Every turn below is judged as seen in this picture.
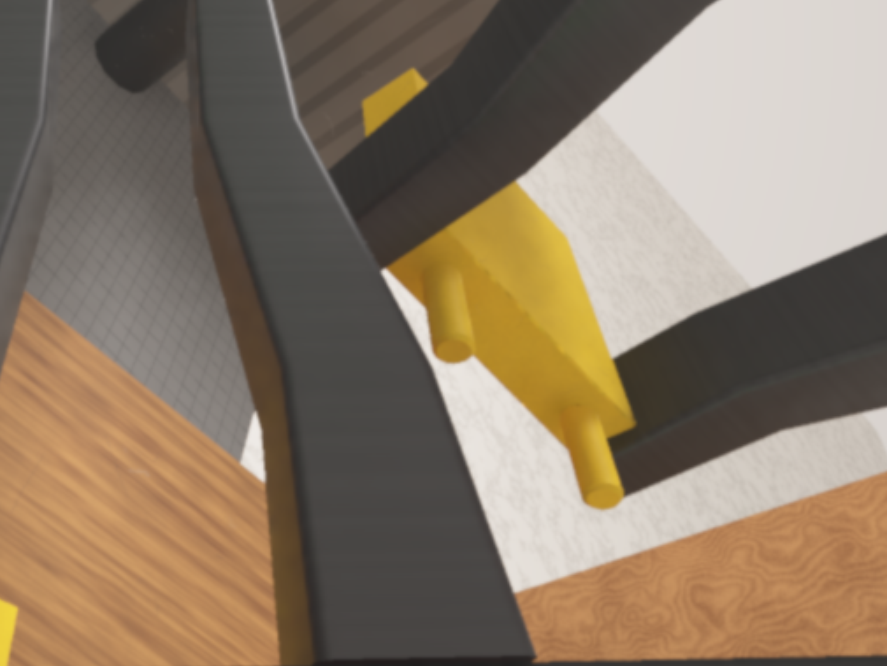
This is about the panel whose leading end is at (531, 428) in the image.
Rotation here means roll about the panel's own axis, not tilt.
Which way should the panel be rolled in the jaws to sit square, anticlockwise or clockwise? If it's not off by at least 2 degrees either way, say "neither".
anticlockwise
